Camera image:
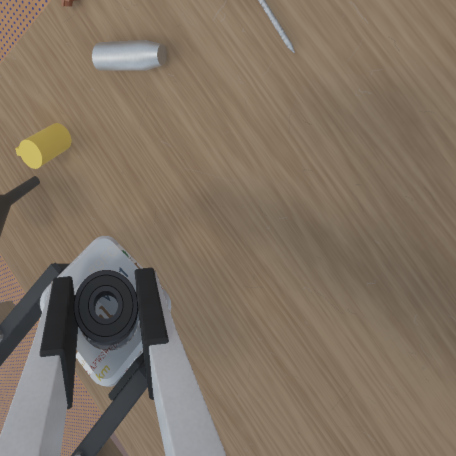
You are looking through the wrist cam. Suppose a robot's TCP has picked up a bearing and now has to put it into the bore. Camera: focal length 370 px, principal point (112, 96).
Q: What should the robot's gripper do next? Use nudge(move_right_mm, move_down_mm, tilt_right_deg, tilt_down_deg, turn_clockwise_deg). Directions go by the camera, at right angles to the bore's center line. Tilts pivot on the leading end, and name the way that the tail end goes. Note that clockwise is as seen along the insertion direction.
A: nudge(0.1, 0.1, 0, 0, 0)
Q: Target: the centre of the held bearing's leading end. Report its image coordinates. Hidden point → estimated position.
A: (107, 308)
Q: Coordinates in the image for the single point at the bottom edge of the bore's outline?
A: (108, 349)
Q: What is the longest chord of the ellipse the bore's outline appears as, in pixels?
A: 70 px
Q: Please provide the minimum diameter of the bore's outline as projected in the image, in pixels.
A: 61 px
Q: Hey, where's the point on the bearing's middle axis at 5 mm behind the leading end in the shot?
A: (106, 305)
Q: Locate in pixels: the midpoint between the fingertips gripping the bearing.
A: (106, 296)
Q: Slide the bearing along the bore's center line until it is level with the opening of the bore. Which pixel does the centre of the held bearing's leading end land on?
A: (108, 312)
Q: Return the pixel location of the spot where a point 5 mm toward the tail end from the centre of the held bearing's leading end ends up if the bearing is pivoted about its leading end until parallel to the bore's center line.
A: (106, 305)
